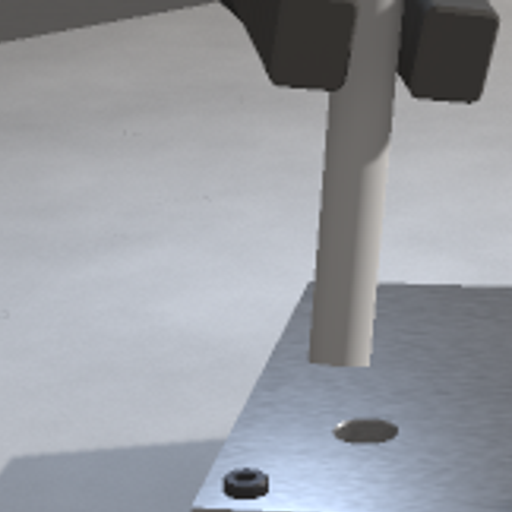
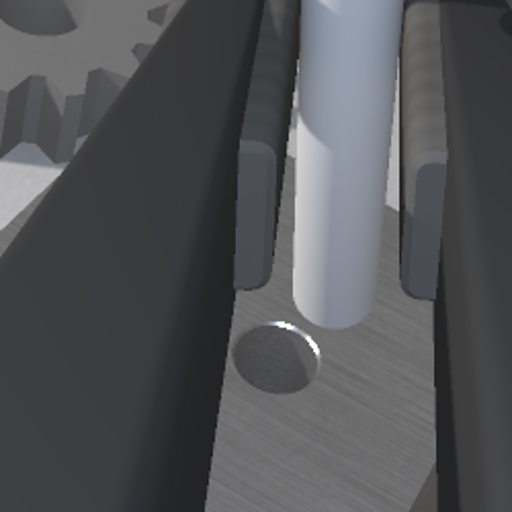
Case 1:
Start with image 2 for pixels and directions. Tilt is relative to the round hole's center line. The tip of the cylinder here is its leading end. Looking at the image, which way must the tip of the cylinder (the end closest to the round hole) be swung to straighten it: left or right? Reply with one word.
left
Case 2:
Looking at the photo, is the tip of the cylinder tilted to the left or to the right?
To the right.
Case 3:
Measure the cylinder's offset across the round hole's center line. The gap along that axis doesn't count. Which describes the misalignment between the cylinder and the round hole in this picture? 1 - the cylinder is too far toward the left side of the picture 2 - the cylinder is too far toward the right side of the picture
2
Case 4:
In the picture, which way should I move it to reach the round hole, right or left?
left
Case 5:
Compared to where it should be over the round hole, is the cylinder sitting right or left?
right
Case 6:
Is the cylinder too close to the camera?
No.
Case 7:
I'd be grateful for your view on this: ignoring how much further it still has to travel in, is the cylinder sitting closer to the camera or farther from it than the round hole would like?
farther
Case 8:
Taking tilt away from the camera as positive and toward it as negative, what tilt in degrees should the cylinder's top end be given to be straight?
+15°
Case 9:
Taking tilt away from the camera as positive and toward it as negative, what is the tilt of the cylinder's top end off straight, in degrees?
-15°
